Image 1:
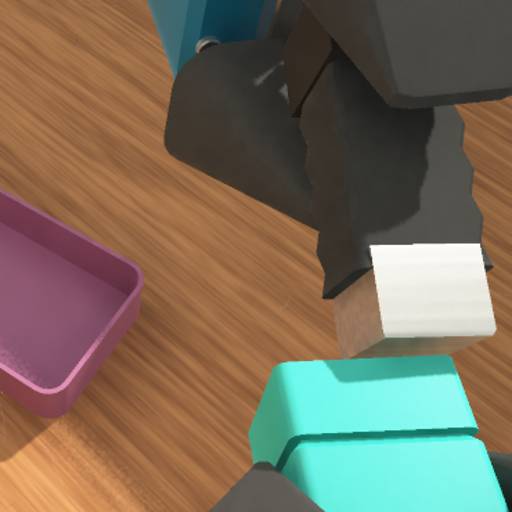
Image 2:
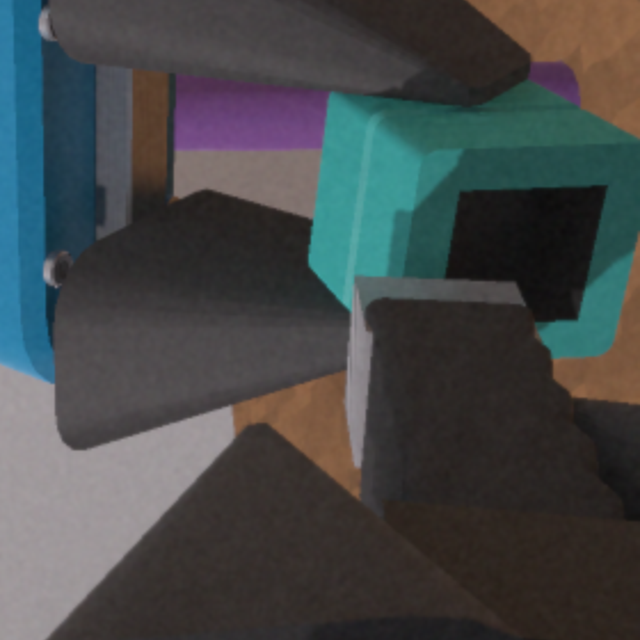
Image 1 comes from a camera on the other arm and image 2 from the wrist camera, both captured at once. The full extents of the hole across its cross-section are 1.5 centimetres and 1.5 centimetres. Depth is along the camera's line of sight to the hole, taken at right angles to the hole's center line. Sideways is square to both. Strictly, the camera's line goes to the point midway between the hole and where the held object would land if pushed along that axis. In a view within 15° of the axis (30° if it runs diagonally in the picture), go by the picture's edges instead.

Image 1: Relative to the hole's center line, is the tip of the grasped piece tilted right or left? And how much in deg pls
left, 8°

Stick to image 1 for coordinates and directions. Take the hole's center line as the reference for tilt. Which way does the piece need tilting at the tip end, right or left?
Right

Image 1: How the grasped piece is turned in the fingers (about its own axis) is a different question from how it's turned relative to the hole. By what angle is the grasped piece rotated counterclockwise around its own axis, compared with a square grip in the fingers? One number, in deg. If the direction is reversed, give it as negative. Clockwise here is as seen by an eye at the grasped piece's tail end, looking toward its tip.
0

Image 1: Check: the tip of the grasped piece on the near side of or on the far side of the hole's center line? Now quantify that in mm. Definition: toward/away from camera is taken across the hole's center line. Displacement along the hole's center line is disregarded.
near side, 5.7 mm

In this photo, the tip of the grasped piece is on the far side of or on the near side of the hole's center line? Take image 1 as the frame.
near side

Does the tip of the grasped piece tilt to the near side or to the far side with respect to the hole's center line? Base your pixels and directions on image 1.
far side

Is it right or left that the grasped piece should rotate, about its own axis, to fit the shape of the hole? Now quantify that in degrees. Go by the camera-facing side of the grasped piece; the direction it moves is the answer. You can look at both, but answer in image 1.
left, 3°

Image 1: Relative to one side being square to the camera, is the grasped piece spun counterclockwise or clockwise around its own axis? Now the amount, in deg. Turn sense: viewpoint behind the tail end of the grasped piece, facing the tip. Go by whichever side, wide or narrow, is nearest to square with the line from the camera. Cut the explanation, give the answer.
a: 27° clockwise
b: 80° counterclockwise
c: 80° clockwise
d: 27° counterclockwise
d
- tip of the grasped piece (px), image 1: (413, 349)
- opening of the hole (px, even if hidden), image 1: (341, 399)
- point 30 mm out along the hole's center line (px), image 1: (298, 239)
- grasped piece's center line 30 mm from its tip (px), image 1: (381, 150)
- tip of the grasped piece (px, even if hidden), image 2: (425, 340)
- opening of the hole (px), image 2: (520, 257)
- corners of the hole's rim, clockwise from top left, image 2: (459, 190), (608, 185), (578, 320), (435, 327)
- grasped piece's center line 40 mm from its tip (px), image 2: (504, 611)
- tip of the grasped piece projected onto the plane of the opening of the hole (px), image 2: (414, 330)
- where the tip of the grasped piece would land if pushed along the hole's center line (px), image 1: (418, 363)
